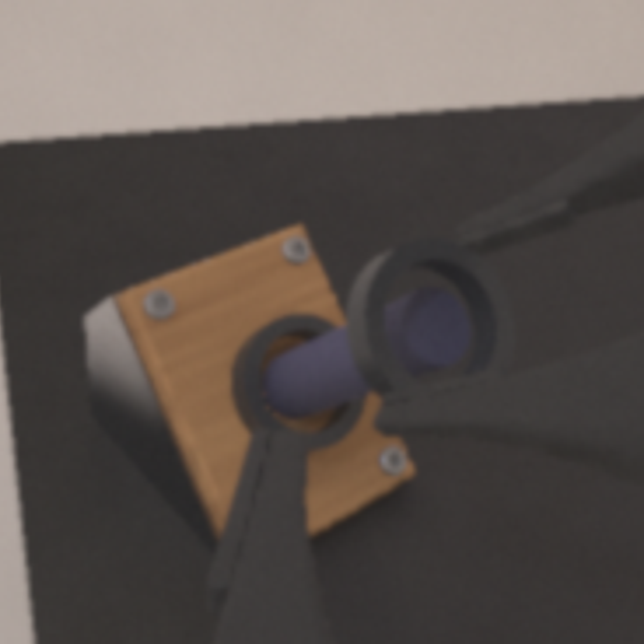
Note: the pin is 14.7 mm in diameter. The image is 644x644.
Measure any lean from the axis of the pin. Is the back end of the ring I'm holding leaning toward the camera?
Yes.
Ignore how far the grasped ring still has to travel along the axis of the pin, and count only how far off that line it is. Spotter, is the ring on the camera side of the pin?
Yes
